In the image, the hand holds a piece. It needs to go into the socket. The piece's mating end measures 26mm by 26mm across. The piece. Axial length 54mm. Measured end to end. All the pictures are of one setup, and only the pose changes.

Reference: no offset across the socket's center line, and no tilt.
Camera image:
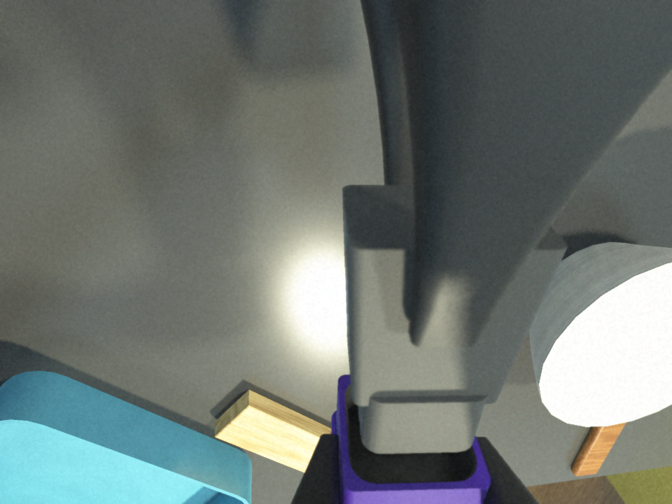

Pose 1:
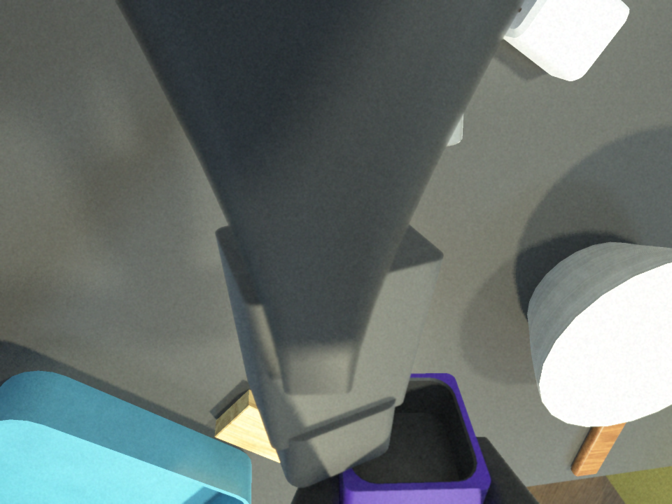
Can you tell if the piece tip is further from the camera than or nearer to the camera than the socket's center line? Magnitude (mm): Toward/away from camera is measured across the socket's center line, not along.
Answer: Nearer, 6 mm
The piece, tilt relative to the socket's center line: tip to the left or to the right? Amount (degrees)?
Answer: 0 degrees
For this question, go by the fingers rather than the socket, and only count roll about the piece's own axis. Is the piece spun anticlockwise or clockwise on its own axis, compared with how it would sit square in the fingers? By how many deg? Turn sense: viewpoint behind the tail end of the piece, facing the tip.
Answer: Anticlockwise, 22 degrees
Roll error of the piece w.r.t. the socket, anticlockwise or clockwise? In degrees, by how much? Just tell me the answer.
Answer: Anticlockwise, 22 degrees
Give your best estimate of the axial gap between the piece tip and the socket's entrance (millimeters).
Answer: 2 mm

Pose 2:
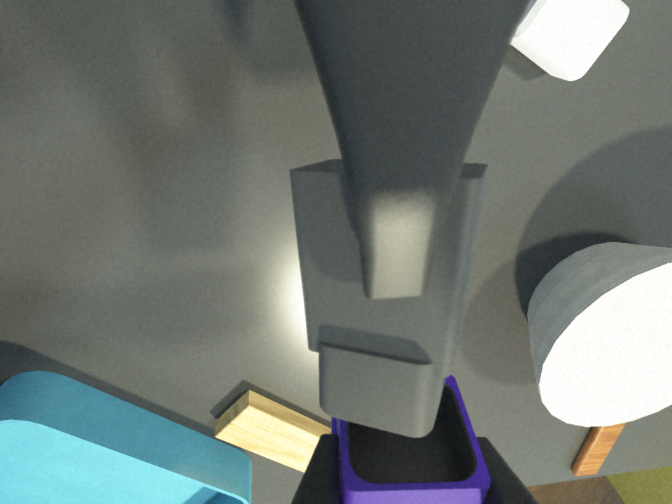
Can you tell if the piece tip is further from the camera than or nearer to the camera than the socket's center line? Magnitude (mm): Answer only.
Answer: Nearer, 2 mm
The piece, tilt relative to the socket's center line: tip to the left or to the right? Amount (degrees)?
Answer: Right, 5 degrees
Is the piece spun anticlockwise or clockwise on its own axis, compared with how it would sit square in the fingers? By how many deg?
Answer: Clockwise, 24 degrees
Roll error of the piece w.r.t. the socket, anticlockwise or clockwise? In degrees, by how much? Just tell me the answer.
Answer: Clockwise, 24 degrees
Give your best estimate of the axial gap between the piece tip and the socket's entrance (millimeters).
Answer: 12 mm

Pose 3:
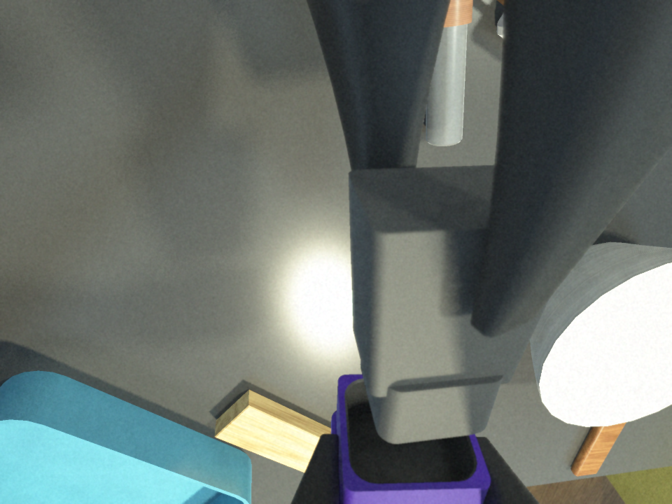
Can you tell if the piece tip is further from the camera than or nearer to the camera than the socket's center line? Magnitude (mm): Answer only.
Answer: Further, 1 mm
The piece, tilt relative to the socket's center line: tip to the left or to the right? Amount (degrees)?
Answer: 0 degrees
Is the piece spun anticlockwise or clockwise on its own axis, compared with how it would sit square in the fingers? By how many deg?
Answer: Clockwise, 20 degrees
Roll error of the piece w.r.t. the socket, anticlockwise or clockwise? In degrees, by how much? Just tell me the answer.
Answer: Anticlockwise, 6 degrees
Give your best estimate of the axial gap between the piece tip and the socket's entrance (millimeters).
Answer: 11 mm

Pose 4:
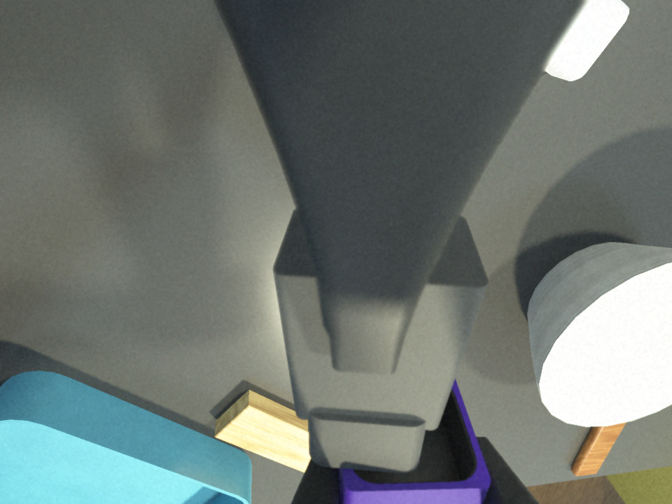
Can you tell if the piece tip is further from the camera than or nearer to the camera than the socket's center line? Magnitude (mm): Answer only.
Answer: Nearer, 3 mm
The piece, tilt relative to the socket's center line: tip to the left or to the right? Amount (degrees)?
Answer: 0 degrees
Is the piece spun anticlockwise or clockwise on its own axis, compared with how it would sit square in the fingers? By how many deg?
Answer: 0 degrees
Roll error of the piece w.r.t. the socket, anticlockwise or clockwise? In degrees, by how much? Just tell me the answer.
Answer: Clockwise, 7 degrees
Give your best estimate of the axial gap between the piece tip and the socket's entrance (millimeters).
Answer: 1 mm
